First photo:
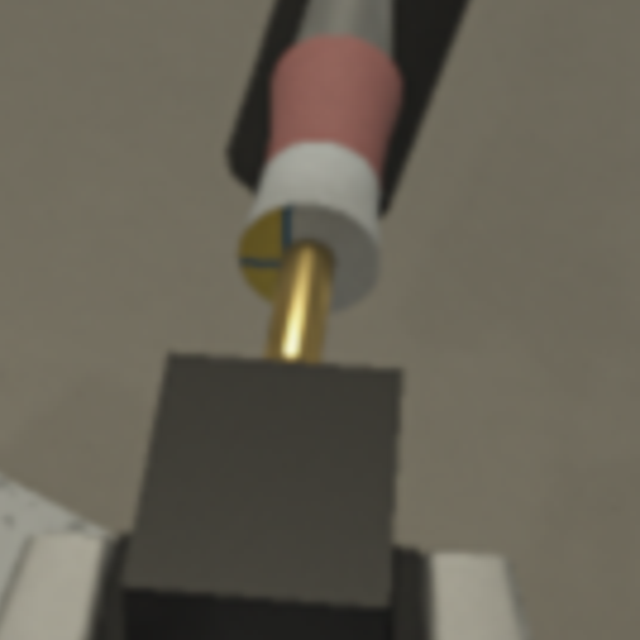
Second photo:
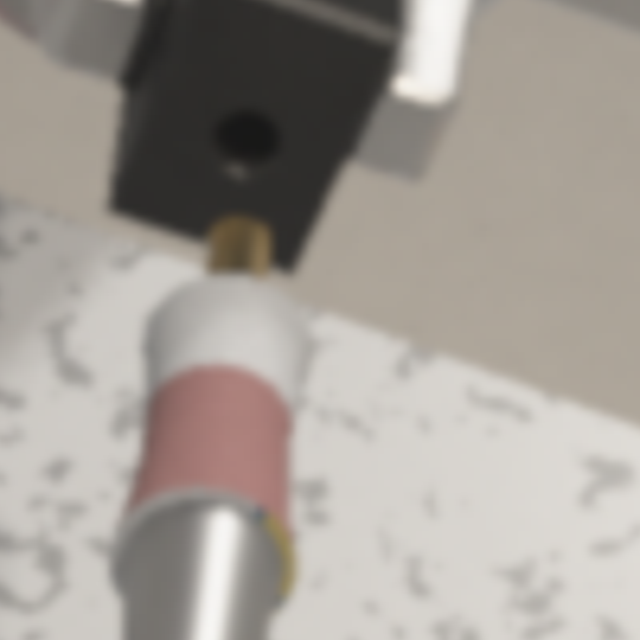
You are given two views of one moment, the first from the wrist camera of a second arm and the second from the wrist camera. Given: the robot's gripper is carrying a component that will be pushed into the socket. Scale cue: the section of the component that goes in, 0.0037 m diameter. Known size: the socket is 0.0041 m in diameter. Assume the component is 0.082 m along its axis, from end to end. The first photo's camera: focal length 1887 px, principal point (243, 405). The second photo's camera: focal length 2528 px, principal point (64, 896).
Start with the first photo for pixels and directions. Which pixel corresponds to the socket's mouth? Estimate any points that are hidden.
(282, 476)
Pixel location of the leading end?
(289, 376)
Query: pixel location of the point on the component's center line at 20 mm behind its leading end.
(321, 185)
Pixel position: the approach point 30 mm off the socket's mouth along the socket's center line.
(319, 167)
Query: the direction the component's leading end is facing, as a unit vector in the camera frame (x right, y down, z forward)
[-0.13, 0.68, -0.72]
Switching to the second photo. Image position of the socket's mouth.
(246, 142)
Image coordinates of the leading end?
(239, 243)
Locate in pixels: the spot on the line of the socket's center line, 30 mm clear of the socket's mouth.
(229, 416)
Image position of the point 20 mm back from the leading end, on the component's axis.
(217, 433)
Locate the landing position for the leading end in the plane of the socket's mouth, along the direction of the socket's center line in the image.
(244, 162)
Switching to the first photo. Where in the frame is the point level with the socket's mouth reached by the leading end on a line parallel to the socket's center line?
(275, 490)
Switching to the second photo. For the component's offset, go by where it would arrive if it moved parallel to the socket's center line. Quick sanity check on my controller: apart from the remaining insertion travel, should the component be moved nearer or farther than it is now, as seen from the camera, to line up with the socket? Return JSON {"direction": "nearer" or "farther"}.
{"direction": "nearer"}
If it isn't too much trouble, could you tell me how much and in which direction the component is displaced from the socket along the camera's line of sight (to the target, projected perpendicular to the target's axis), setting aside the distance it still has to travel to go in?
1.3 mm away from the camera
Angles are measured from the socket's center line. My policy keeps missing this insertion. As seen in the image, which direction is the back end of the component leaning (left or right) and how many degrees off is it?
Left, 1.6 degrees
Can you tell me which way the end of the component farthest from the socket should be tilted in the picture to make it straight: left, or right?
Right
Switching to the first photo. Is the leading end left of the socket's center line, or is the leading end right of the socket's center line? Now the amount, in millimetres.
0.3 mm left
